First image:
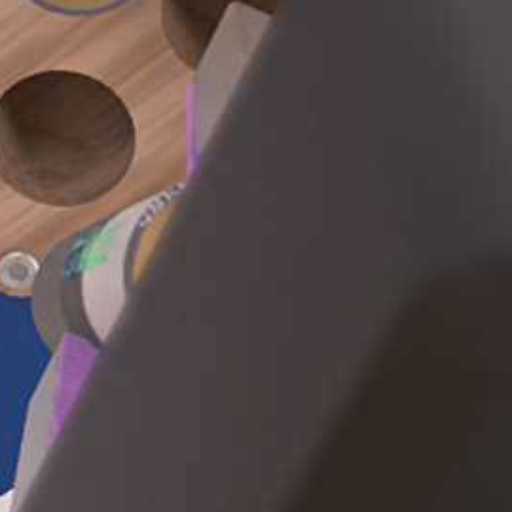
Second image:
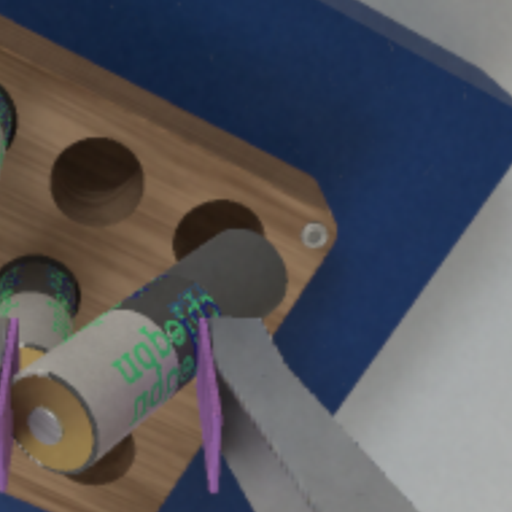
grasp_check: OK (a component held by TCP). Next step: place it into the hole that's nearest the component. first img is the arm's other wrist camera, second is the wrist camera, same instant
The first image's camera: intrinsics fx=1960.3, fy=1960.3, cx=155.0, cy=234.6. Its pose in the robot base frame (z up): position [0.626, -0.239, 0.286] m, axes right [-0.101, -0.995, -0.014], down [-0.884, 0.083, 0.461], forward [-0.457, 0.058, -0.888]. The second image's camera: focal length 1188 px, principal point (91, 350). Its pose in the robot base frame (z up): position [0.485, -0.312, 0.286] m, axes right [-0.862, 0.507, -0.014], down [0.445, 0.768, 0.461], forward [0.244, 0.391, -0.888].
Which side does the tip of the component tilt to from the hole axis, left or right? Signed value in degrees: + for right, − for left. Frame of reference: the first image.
-8
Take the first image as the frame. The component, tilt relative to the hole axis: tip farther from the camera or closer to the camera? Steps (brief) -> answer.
Tip at (103, 300)
10 mm back along its center line: (117, 297)
If it were straight, that would be at (100, 341)
The difference has a component of 38.7 px closer to the camera
At about 7.29 px/mm, that's 38.7 / 7.29 = 5.3 mm
Its tail end leans asin(5.3 / 10) = 32° that way, so its tip points farther from the camera
Answer: farther
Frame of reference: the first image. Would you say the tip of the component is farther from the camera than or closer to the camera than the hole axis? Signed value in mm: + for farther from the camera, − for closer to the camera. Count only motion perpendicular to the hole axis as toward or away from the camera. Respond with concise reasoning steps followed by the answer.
The first image: tip at (103, 300), hole at (60, 139)
The second image: tip at (245, 272), hole at (219, 243)
Let g be the gap along the axis, d the offset away from the first image's camera, and s the offset to the right in the first image
s ≈ 7.8 mm
In the first image it looks 19.0 mm out along the axis: 0.42 g + 0.91 d - 0.03 s = 19.0
In the second image it looks 3.8 mm across the axis (right is positive): 1.0 d - 0.08 s = 3.8
Solving: g = 36.2 mm, d = 4.4 mm
Answer: 4.4
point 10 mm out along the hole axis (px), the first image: (56, 170)
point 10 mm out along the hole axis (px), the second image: (223, 261)
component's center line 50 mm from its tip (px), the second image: (102, 382)
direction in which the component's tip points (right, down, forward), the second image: [0.56, -0.41, 0.72]
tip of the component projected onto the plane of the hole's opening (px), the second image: (229, 206)
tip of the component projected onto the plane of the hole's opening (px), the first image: (113, 173)
